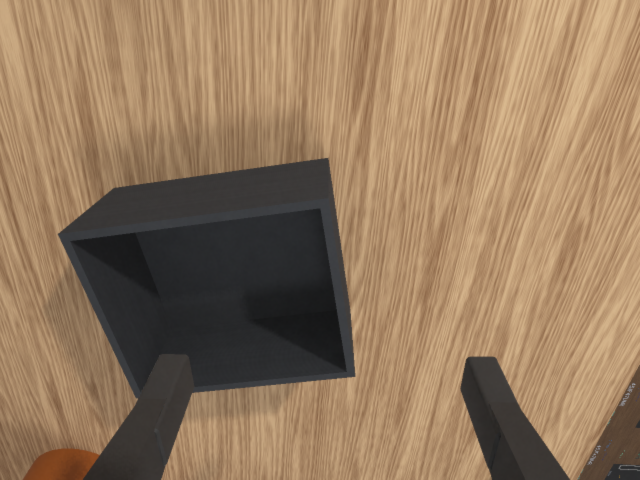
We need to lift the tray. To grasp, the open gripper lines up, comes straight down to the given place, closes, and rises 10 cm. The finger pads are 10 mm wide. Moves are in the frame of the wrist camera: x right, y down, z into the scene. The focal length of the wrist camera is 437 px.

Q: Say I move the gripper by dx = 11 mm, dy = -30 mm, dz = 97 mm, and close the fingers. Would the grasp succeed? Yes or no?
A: Yes

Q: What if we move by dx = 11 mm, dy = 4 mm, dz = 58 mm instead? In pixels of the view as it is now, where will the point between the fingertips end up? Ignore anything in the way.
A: [352, 340]

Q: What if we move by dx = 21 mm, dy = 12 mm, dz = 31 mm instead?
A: [384, 378]

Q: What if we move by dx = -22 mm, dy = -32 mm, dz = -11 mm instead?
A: [240, 260]

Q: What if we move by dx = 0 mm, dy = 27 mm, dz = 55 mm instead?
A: [324, 397]
